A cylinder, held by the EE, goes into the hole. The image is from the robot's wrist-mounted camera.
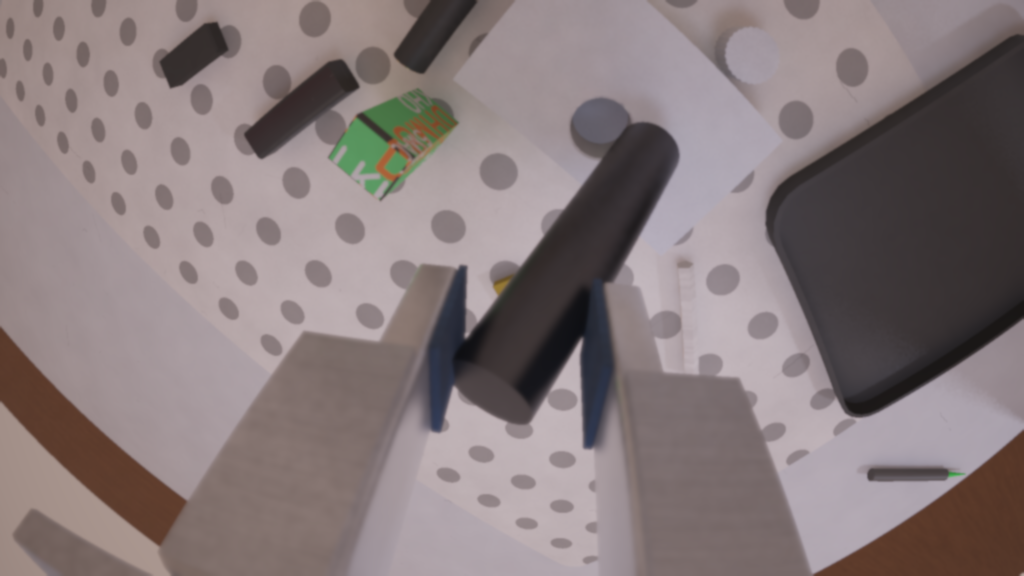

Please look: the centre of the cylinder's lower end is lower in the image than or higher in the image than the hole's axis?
Lower
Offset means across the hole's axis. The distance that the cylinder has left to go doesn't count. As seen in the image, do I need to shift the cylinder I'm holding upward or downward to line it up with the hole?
upward
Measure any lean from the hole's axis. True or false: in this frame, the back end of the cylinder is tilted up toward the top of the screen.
False
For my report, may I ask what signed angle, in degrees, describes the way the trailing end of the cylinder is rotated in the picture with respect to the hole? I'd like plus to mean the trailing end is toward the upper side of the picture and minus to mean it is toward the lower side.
-19°
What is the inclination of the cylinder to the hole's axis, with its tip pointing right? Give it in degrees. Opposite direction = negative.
22
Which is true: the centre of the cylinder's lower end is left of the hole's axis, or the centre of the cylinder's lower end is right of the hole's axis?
Right
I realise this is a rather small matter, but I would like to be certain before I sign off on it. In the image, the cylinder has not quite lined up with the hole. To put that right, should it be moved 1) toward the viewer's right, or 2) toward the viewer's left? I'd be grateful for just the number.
2
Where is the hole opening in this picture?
(601, 128)
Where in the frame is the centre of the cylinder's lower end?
(648, 150)
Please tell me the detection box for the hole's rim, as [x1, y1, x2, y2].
[569, 98, 632, 158]
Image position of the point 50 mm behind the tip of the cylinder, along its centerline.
(582, 254)
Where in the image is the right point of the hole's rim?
(632, 131)
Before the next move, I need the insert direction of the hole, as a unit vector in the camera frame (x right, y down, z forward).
[0.16, -0.49, 0.86]
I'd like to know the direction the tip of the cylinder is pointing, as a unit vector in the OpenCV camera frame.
[0.51, -0.67, 0.54]
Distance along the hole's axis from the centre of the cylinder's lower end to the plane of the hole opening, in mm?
Hard to tell when looking along the axis: about 0 to 13 mm. A side view would help.
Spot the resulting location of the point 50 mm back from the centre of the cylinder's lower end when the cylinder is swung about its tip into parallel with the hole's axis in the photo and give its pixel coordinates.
(672, 207)
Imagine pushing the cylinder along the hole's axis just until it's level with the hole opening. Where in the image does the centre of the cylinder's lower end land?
(645, 142)
